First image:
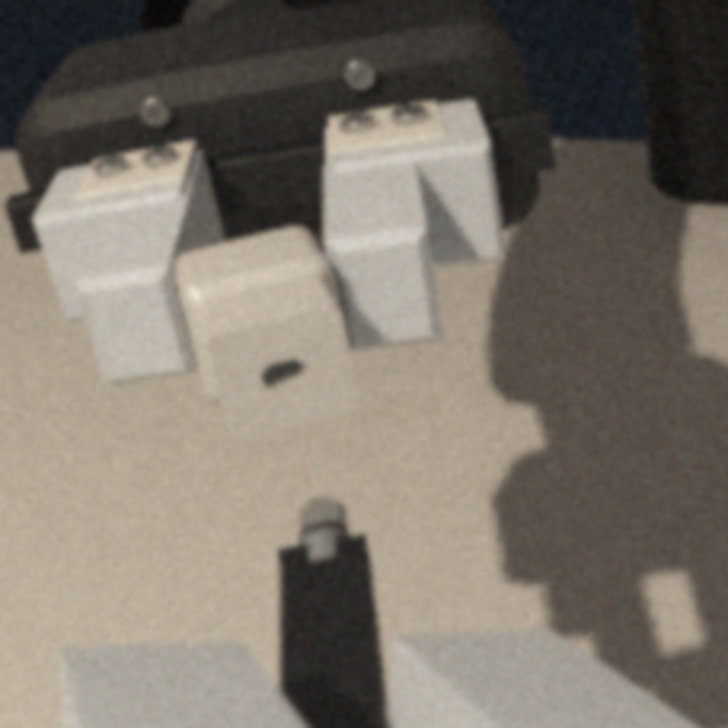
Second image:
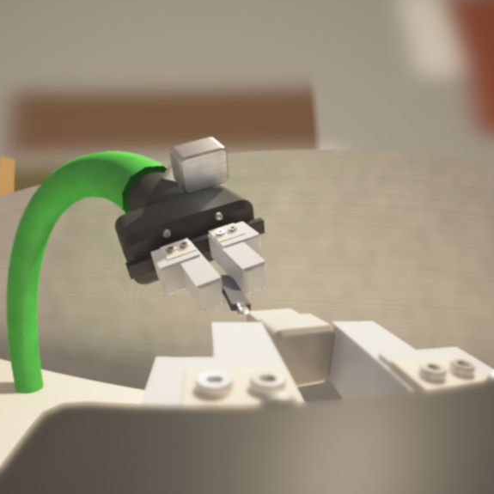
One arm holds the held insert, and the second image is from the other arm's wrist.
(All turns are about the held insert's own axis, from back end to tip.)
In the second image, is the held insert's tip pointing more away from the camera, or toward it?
Toward
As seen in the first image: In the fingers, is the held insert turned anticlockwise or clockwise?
Anticlockwise
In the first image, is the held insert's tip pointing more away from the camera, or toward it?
Away
